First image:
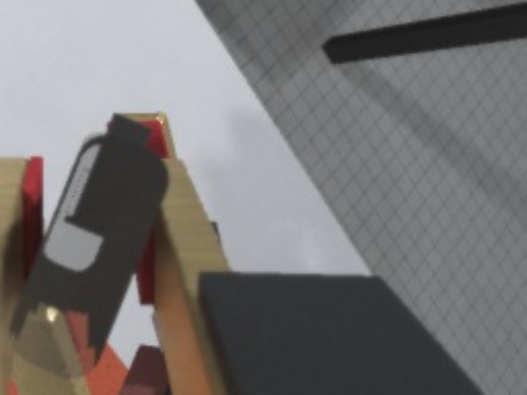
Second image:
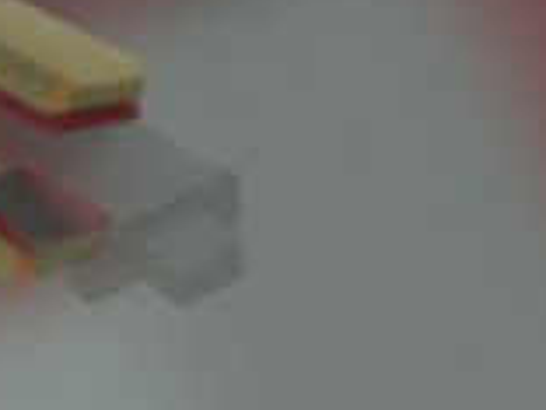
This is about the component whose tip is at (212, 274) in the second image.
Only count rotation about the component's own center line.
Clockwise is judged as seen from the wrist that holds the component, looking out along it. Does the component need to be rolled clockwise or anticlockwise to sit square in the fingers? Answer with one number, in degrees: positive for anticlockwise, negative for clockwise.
22
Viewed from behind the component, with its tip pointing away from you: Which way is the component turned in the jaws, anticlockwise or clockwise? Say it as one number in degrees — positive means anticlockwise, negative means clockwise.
-22
